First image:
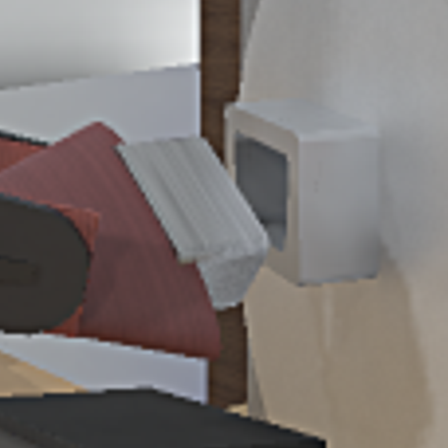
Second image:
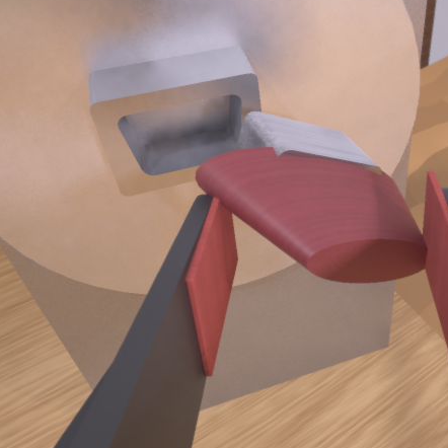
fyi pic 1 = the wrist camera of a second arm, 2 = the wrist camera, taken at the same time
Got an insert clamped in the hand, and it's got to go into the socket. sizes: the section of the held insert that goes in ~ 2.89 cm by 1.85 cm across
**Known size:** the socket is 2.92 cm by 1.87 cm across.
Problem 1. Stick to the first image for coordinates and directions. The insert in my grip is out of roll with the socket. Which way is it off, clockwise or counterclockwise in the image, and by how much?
Clockwise, by 32°.

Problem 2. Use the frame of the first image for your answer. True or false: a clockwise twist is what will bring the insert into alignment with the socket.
False
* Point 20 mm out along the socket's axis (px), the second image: (201, 187)
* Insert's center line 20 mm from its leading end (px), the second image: (325, 202)
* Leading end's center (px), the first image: (223, 223)
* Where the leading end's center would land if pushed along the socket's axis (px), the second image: (267, 121)

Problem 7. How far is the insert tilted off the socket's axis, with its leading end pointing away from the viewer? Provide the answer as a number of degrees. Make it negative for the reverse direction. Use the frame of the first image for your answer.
10
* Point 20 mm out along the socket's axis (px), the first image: (158, 200)
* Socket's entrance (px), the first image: (260, 190)
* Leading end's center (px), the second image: (283, 153)

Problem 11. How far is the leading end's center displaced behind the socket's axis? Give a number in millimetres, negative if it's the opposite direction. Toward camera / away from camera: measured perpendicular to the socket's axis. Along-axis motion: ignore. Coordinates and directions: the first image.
-19.7

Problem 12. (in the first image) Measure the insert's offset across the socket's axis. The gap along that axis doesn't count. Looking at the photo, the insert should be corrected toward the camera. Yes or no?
No

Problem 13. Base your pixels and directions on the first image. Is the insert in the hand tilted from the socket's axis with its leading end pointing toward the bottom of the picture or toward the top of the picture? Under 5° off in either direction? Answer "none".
none

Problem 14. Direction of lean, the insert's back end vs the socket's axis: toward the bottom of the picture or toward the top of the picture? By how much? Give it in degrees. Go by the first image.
2° down

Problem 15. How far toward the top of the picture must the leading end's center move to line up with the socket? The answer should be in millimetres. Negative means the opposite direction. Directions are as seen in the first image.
5.2
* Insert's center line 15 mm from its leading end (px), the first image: (145, 234)
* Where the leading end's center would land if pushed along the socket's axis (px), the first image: (301, 215)
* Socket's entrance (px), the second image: (187, 137)
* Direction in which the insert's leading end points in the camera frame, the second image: [-0.49, -0.56, 0.66]
